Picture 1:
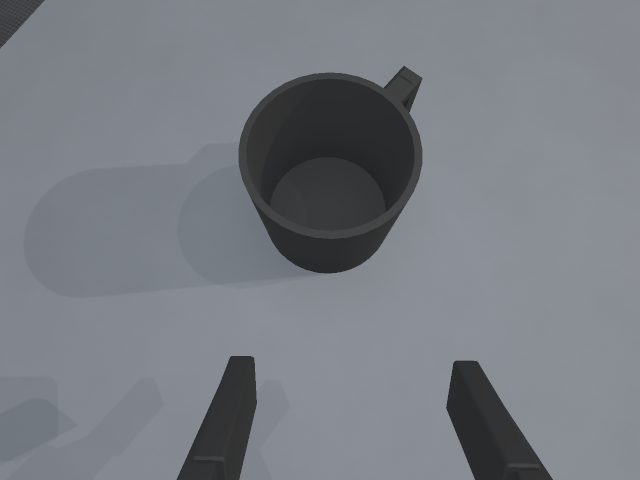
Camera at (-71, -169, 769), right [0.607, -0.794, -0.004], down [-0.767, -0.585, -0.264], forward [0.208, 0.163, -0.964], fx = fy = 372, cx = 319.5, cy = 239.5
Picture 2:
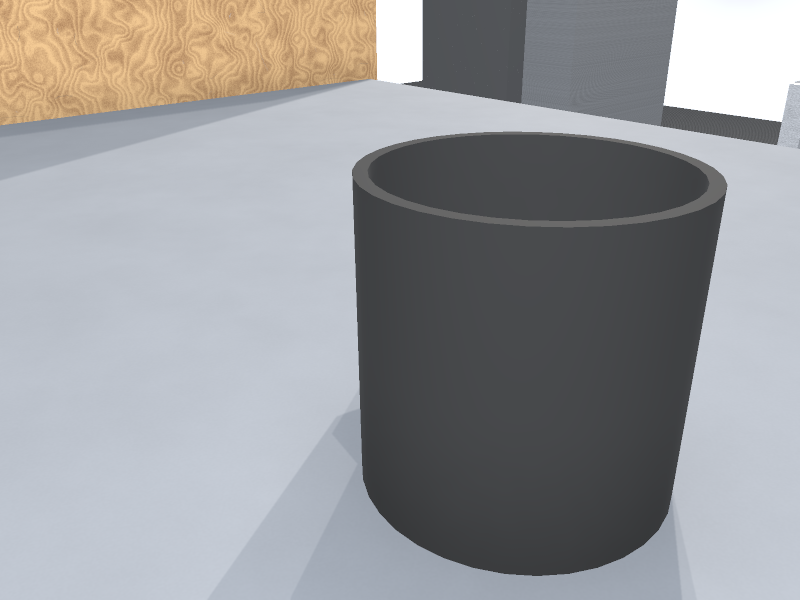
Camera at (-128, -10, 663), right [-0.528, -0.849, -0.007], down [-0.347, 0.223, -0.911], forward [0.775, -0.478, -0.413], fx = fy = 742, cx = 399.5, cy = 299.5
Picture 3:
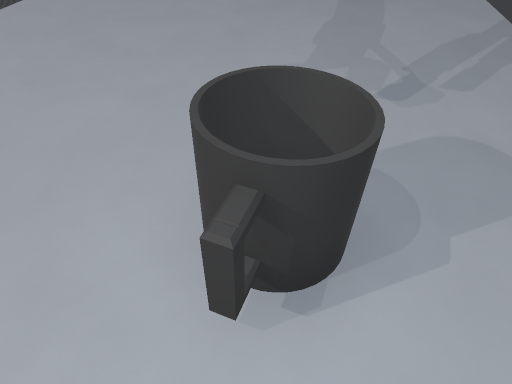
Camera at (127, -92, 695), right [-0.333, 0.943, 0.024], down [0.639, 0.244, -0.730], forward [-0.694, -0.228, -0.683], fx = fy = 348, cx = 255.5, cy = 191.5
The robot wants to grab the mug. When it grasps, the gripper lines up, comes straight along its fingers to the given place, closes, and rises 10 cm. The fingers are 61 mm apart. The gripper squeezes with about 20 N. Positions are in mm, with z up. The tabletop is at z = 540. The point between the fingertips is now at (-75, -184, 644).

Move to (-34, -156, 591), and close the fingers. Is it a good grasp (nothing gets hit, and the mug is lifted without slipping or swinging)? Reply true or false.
false

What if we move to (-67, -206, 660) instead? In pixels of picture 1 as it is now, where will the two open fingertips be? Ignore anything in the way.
(327, 414) and (554, 419)

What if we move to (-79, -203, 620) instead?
(299, 416) and (466, 420)

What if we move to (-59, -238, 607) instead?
(400, 423) and (554, 426)

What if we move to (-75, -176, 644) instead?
(235, 363) and (426, 367)
